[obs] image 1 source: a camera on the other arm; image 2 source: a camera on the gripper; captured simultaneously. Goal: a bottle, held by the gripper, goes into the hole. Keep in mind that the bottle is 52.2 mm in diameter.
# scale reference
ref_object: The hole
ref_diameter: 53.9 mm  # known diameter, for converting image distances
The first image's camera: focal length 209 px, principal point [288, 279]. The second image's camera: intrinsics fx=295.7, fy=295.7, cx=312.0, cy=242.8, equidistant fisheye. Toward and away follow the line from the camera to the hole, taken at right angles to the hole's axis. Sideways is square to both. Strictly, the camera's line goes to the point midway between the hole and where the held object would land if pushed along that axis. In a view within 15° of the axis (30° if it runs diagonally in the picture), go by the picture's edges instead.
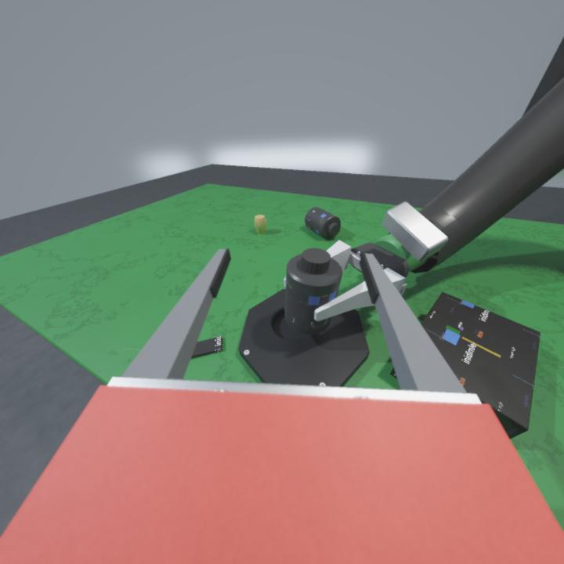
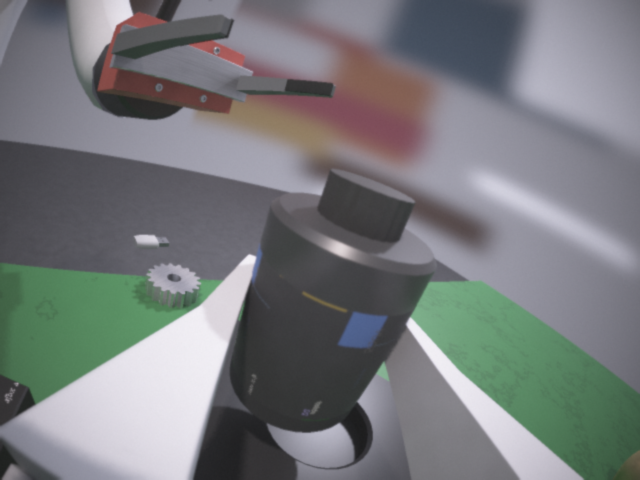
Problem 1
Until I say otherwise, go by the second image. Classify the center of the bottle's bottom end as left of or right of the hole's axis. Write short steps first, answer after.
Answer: Bottom at [292, 381], hole at [320, 419]
Gap along the axis ≈ 27.6 mm
Pushed straight in, it lands at [274, 418]
Its miss has a component of 40.3 px left
Scale that way ≈ 2.1 px/mm
Offset = 40.3 / 2.1 = 19.2 mm
Final answer: Left
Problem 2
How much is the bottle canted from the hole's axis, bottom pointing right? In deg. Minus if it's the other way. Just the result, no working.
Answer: +1
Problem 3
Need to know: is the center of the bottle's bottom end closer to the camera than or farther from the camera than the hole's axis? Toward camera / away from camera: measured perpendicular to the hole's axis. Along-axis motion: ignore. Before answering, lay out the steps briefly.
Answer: The second image: bottom at [292, 381], hole at [320, 419]
The first image: bottom at [307, 316], hole at [293, 321]
Let g be the gap along the axis, d the offset away from the second image's camera, and s the offset to the right in the second image
s ≈ -19.2 mm
In the second image it looks 7.6 mm out along the axis: 0.68 g + 0.73 d + 0.07 s = 7.6
In the first image it looks 16.1 mm across the axis (right is positive): -0.99 d - 0.14 s = 16.1
Solving: g = 27.7 mm, d = -13.5 mm
Final answer: Closer
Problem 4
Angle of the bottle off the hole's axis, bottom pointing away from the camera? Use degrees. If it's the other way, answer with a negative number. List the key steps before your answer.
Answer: If it were straight, the bottle would be seen about 47° from end-on
It's seen about 43° from end-on
Its top leans 47 - 43 = 4° closer to the camera, so its bottom points farther from the camera
Final answer: +4
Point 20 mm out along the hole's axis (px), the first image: [293, 310]
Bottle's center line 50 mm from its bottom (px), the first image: [312, 282]
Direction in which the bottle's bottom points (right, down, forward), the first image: [-0.04, 0.78, 0.63]
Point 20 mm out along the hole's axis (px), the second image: [336, 394]
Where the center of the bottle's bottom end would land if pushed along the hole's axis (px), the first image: [306, 331]
